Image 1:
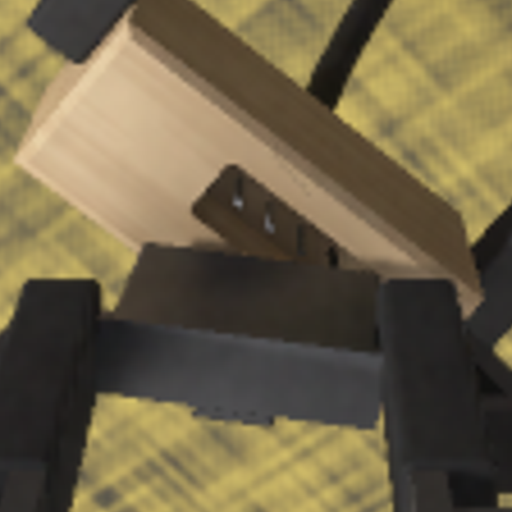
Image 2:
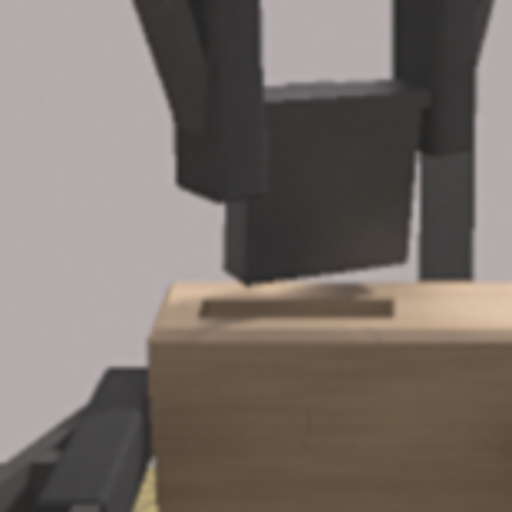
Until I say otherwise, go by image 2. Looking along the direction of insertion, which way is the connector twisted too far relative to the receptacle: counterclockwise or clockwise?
counterclockwise
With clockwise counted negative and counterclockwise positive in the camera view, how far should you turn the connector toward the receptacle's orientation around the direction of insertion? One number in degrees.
-32°
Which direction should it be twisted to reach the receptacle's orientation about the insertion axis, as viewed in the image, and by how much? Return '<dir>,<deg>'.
clockwise,32
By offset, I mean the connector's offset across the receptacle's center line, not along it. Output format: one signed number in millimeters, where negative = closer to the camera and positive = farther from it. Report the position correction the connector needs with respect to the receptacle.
-4.1
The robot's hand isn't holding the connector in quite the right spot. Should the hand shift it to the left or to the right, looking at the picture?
It should shift it to the left.
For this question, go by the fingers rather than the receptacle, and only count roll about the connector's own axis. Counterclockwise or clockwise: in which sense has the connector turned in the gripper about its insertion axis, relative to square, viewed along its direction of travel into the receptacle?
Clockwise
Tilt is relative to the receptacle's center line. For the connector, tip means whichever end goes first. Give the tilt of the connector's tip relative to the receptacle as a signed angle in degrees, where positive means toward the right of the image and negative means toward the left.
-4°
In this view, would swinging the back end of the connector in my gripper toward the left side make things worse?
No
